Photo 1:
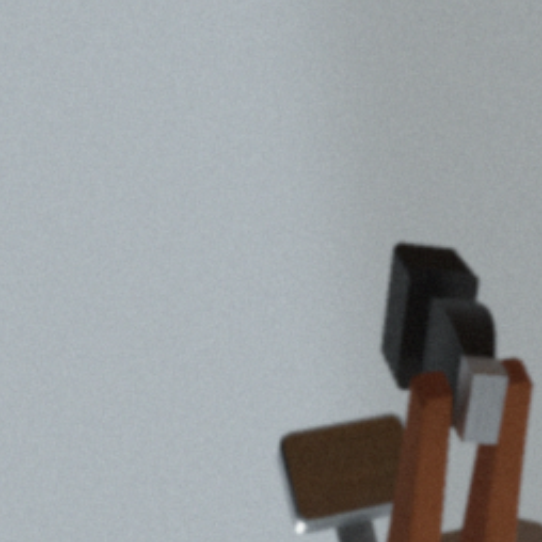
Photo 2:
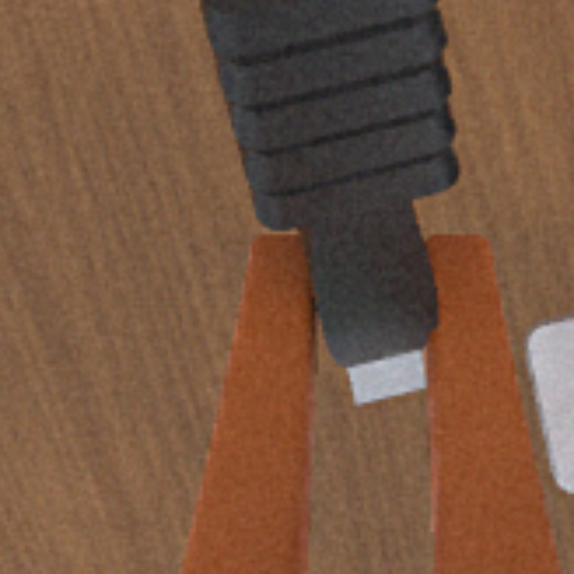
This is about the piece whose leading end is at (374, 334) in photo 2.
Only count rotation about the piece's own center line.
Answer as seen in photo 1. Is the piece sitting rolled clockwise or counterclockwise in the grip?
clockwise

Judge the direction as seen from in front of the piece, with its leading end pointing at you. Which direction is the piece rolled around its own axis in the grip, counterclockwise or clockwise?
clockwise
